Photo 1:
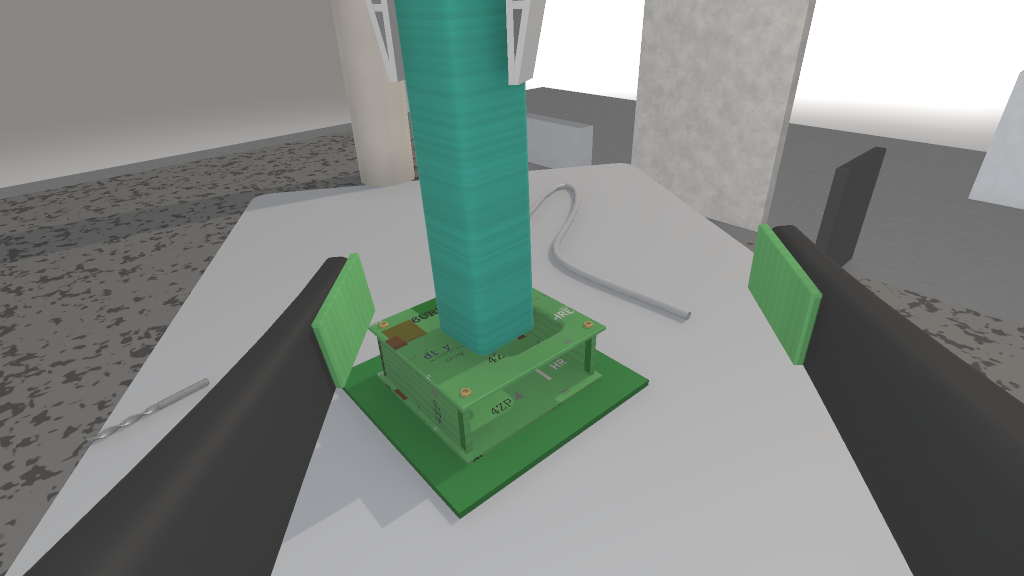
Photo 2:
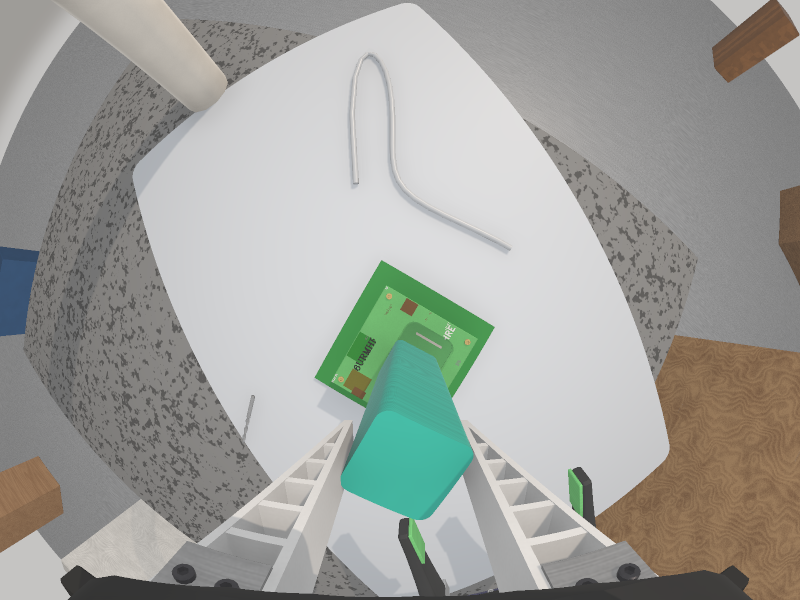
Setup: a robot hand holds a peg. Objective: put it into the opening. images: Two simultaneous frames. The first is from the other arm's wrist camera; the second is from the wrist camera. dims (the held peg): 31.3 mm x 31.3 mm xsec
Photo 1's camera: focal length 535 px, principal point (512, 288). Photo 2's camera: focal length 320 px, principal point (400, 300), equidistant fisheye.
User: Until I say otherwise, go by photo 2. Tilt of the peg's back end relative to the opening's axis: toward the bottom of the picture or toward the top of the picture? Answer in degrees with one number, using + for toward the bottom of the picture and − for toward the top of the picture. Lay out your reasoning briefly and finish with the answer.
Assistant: Tip at (407, 368)
50 mm back along its center line: (407, 390)
If it were straight, that would be at (408, 389)
The difference has a component of 2.0 px toward the bottom of the picture
At about 1.81 px/mm, that's 2.0 / 1.81 = 1.1 mm
Its back end leans asin(1.1 / 50) = 1° that way, so its tip points toward the top of the picture
=> +1

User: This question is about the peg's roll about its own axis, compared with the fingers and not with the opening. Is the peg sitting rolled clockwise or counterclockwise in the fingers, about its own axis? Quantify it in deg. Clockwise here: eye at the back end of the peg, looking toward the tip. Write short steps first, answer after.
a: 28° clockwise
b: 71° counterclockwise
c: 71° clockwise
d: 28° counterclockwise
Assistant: Across its tip, its midline runs from (386, 357) to (427, 378)
Square in the fingers, that would run from (384, 368) to (430, 368)
So it's rolled about 28° clockwise
=> a

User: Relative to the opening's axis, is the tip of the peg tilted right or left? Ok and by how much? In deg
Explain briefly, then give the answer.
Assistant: Tip at (407, 368)
50 mm back along its center line: (407, 390)
If it were straight, that would be at (408, 389)
The difference has a component of 1.3 px left
At about 1.91 px/mm, that's 1.3 / 1.91 = 0.7 mm
Its back end leans asin(0.7 / 50) = 1° that way, so its tip points right
=> 1° right

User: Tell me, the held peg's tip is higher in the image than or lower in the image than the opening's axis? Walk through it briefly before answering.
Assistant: Tip at (407, 368), opening at (419, 355)
Gap along the axis ≈ 2.7 mm
Pushed straight in, it lands at (407, 367)
Its miss has a component of 12.2 px toward the bottom of the picture
Scale that way ≈ 1.43 px/mm
Offset = 12.2 / 1.43 = 8.5 mm
=> Lower

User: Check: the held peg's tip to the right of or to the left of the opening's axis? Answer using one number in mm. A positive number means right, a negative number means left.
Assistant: -8.5
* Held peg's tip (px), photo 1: (486, 326)
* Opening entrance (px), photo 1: (511, 324)
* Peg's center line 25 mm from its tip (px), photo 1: (482, 276)
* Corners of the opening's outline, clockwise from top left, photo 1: (455, 323), (515, 295), (568, 325), (506, 358)
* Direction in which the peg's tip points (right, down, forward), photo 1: [0.05, 0.86, 0.51]
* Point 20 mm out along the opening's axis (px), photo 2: (421, 361)
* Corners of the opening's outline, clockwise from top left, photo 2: (410, 319), (455, 345), (428, 389), (384, 364)
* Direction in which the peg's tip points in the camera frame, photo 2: [0.03, -0.03, 1.00]
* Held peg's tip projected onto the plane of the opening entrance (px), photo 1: (486, 331)

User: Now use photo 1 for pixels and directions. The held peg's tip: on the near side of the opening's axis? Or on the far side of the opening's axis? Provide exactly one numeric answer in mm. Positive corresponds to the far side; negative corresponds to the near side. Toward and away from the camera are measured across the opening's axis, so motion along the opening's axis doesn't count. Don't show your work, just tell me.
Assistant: -4.8

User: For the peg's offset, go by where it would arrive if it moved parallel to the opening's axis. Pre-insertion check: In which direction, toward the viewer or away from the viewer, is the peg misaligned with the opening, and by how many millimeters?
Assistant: Toward the viewer, 4.8 mm

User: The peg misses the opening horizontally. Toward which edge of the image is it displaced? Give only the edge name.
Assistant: left

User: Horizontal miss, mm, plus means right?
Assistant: -11.0 mm
